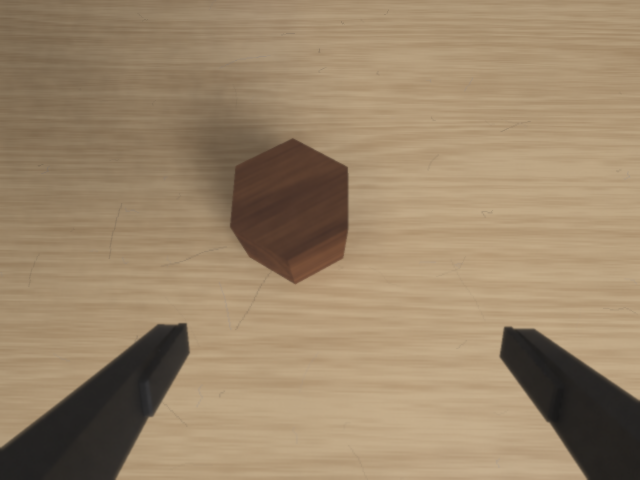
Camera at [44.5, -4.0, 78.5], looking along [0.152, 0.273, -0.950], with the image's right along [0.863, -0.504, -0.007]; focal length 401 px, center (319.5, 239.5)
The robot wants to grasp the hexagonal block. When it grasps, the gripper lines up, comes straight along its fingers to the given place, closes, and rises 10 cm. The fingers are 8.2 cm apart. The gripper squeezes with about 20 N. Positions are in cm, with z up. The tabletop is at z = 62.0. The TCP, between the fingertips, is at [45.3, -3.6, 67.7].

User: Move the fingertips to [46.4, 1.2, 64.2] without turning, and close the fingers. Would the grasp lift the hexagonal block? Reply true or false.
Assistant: true

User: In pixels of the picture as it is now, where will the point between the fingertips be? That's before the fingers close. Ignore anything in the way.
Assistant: [297, 221]
